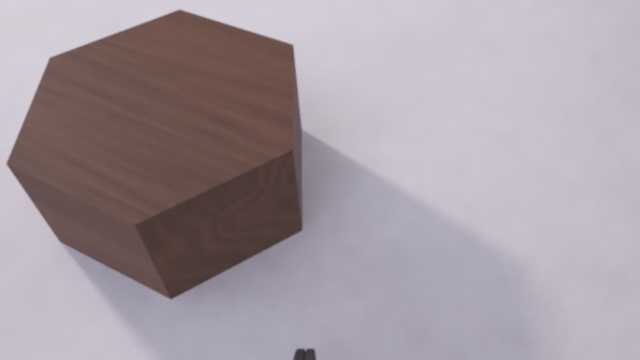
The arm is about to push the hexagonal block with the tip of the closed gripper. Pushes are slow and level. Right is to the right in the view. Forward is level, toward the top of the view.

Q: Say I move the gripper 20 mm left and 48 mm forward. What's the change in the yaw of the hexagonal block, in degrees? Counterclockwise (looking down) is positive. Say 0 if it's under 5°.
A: 6

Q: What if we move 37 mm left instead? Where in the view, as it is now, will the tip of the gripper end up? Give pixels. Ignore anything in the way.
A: (152, 358)
